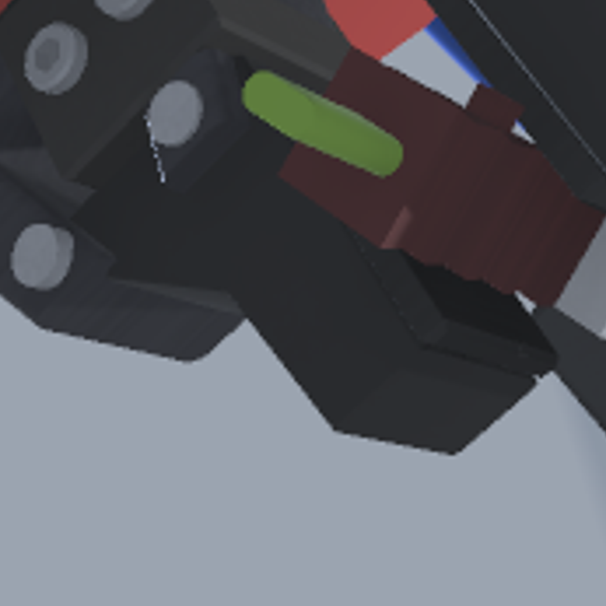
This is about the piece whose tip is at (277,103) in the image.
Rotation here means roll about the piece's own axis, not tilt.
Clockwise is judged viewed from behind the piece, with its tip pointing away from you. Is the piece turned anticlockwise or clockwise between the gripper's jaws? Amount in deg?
20° clockwise
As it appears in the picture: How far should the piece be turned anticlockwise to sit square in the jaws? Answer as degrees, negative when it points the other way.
-20
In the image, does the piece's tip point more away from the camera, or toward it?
toward
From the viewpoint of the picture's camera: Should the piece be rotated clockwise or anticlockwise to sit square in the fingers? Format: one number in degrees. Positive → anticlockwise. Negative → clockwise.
-20
